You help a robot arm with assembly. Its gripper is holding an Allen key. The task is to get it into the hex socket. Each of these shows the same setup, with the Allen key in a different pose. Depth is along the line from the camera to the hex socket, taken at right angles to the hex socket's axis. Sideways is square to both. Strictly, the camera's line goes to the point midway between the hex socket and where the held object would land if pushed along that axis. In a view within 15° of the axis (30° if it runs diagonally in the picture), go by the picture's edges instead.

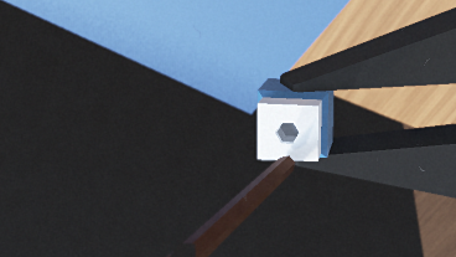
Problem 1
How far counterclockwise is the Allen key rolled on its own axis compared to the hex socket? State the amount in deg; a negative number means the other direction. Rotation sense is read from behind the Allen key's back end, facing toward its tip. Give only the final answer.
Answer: 15
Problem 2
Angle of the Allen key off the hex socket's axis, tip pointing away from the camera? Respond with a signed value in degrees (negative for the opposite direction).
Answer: 0
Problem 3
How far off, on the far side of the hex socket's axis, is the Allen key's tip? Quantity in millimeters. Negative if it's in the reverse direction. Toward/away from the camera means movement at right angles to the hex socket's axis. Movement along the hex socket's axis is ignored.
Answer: 6.4

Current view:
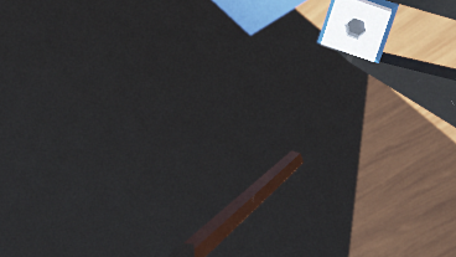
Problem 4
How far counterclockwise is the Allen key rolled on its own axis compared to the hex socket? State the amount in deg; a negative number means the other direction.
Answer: 7
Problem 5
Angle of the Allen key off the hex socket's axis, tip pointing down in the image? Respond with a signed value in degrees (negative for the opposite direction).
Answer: 3
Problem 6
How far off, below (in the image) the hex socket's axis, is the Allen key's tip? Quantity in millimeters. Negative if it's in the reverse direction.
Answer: 28.6

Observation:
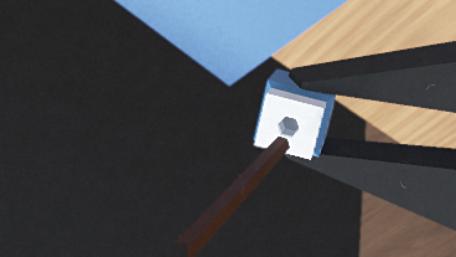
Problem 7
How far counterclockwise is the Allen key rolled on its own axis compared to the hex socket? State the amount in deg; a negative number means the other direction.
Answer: 1
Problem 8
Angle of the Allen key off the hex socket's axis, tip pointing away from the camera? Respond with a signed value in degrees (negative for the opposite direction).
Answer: -4
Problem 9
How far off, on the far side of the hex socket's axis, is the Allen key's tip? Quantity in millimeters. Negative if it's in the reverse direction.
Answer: 1.6

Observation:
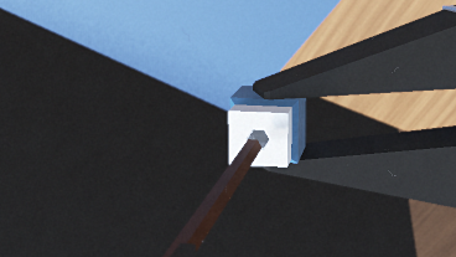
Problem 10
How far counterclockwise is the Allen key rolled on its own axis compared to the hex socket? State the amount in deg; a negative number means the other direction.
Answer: 0
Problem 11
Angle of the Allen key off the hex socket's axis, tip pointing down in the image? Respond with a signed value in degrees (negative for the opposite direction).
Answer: 0
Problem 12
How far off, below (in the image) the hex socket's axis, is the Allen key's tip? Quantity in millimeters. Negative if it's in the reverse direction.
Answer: 0.0

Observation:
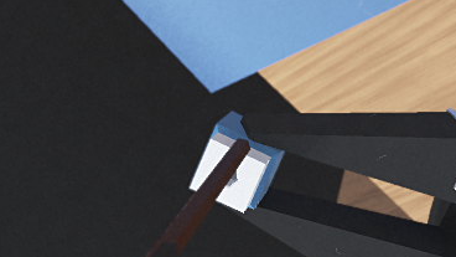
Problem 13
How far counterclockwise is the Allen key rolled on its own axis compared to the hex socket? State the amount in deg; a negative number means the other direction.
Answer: 10
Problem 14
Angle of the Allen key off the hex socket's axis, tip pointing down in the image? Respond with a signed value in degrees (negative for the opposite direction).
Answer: -2
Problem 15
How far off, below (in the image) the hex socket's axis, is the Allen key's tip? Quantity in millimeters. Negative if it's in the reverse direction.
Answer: -8.3

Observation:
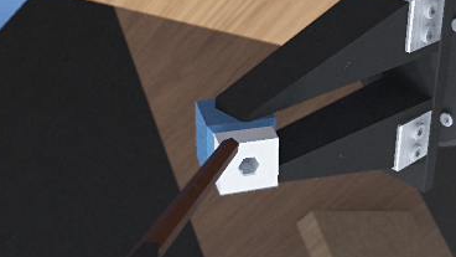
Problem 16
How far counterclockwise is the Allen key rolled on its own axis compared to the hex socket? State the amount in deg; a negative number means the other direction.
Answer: 22
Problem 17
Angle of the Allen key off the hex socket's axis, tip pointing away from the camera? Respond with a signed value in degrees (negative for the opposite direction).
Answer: 23
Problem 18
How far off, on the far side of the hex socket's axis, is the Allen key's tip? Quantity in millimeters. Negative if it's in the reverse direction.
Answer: -8.7
